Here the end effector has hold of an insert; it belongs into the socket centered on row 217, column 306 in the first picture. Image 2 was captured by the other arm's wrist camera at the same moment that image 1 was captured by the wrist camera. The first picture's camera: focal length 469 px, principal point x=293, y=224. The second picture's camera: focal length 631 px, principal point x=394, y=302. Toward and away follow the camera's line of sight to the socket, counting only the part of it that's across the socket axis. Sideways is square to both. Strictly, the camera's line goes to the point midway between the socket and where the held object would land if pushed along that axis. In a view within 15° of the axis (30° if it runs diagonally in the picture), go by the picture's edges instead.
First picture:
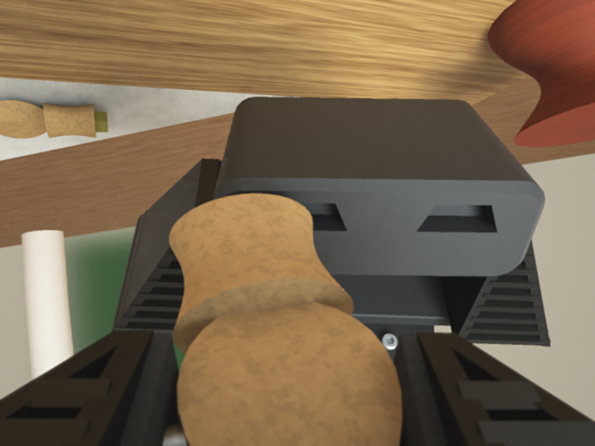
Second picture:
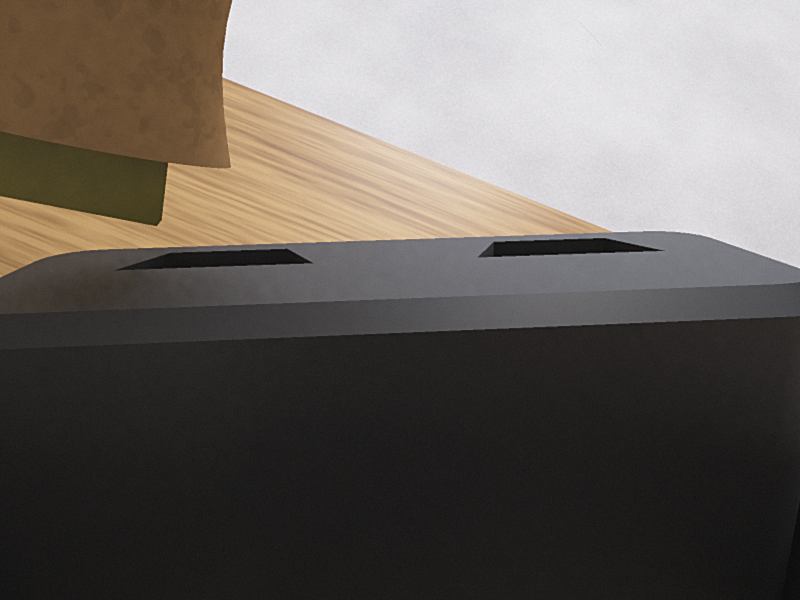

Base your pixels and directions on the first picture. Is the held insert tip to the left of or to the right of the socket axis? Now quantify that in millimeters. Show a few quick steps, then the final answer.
Tip at x=238, y=214, socket at x=306, y=217
Gap along the axis ≈ 4.6 mm
Pushed straight in, it lands at x=240, y=200
Its miss has a component of 67.1 px to the left
Scale that way ≈ 5.16 px/mm
Offset = 67.1 / 5.16 = 13.0 mm
So: left, 13.0 mm

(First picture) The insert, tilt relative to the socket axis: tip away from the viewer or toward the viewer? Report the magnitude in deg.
away, 1°

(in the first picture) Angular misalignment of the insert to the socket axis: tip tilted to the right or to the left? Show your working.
Tip at x=238, y=214
30 mm back along its center line: x=270, y=335
If it were straight, that would be at x=217, y=341
The difference has a component of 52.1 px to the right
At about 7.6 px/mm, that's 52.1 / 7.6 = 6.9 mm
Its back end leans asin(6.9 / 30) = 13° that way, so its tip points to the left
So: left

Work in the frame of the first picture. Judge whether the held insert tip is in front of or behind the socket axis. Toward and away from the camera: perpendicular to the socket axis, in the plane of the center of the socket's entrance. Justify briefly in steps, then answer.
The first picture: tip at x=238, y=214, socket at x=306, y=217
The second picture: tip at x=81, y=205, socket at x=222, y=258
Let g be the gap along the axis, d the offset away from the first picture's camera, and s the offset to the right in the first picture
s ≈ -13.0 mm
In the first picture it looks -1.2 mm out along the axis: 0.57 g + 0.82 d + 0.1 s = -1.2
In the second picture it looks 5.8 mm out along the axis: 0.98 g - 0.2 d - 0.05 s = 5.8
Solving: g = 4.6 mm, d = -3.1 mm
So: in front
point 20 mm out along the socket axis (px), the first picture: x=310, y=287
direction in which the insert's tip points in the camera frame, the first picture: [-0.23, -0.56, 0.80]
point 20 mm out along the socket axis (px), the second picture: x=197, y=11
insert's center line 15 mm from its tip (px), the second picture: x=95, y=30
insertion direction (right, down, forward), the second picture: [0.02, 0.96, 0.29]
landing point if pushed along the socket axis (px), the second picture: x=90, y=254
